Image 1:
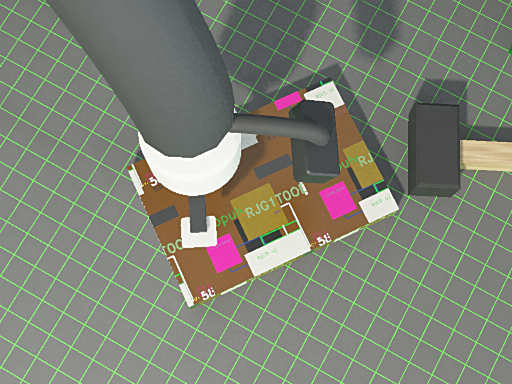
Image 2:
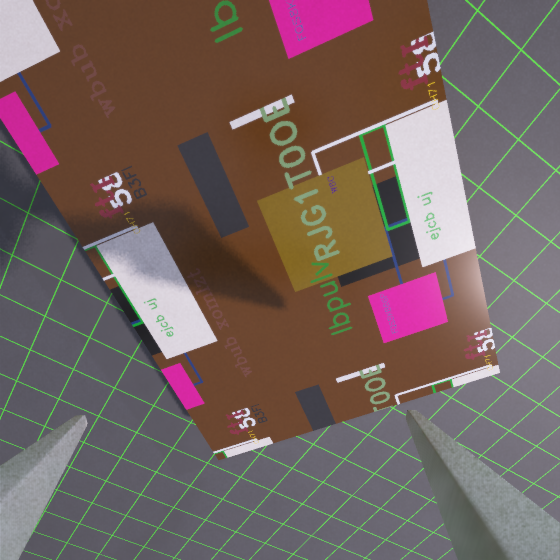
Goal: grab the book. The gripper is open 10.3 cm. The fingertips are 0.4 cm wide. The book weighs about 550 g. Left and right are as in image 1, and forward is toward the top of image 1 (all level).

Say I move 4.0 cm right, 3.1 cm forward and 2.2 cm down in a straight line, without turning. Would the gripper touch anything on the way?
No
